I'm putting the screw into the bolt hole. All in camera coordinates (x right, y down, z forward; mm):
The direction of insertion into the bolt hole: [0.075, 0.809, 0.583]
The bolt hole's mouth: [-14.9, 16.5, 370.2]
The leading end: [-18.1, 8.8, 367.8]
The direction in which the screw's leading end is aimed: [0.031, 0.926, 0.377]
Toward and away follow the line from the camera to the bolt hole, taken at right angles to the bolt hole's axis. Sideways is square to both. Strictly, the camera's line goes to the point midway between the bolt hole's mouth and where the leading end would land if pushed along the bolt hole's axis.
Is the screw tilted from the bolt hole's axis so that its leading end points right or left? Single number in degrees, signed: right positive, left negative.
-4
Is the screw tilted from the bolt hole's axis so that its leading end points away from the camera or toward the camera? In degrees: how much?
Toward, 13°
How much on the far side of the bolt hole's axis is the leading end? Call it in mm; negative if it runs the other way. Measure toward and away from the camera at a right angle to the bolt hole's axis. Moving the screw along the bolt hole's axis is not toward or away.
2.8
